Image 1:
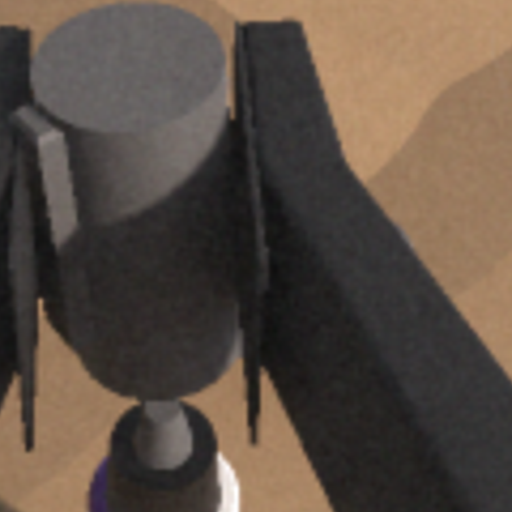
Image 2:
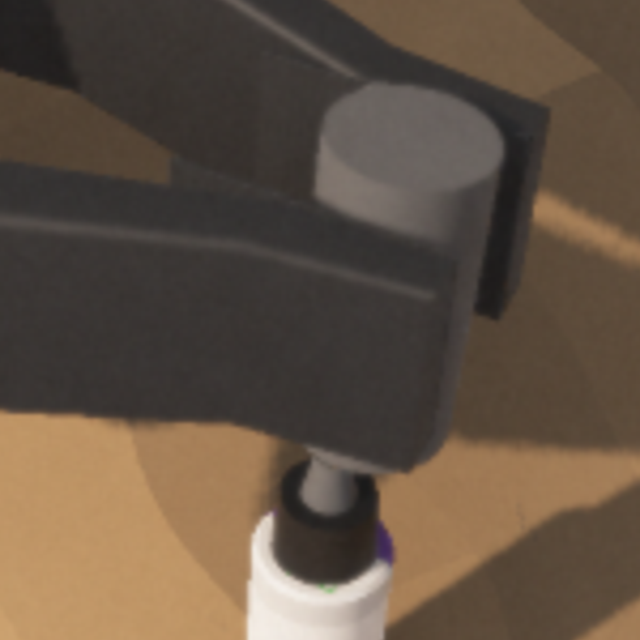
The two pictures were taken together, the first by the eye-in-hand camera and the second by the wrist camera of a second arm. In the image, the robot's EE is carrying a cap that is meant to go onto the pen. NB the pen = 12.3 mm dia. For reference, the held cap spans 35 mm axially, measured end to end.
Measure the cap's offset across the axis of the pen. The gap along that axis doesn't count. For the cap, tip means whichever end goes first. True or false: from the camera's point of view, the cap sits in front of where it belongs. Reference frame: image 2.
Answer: True
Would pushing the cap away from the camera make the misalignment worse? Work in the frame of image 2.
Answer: No
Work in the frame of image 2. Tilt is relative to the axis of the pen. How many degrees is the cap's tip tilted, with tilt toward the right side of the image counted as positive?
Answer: -2°
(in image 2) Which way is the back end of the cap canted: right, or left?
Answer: It's canted right.
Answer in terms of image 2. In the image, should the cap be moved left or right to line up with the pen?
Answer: Left
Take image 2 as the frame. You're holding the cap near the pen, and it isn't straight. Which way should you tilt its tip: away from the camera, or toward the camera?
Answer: away
